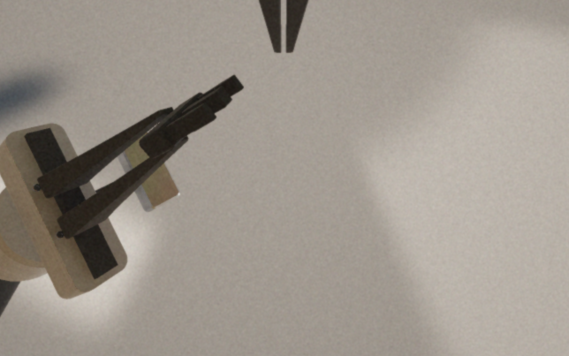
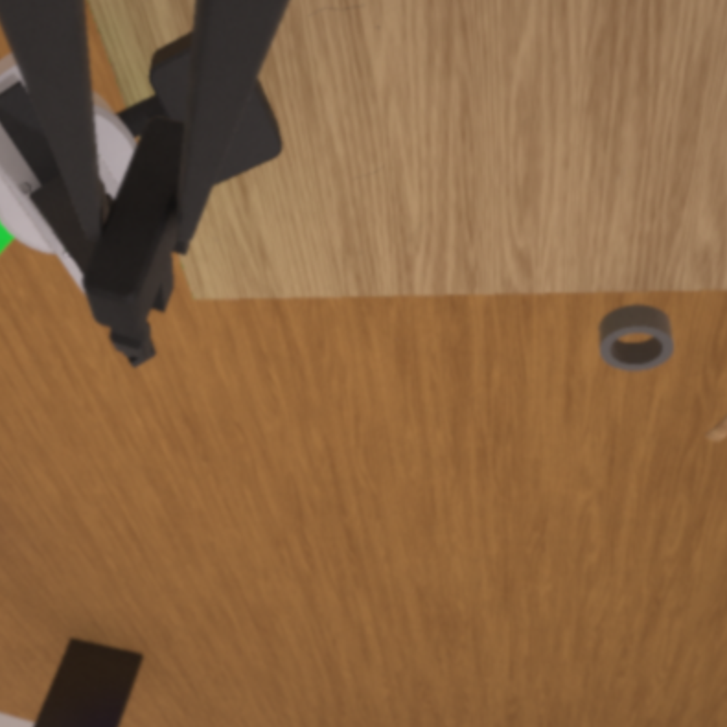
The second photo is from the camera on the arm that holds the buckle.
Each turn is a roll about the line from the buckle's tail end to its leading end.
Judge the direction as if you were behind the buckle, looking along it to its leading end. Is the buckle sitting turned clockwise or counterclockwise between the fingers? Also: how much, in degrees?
Clockwise, 20°
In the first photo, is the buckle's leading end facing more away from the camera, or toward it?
Toward
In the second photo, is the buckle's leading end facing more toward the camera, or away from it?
Away
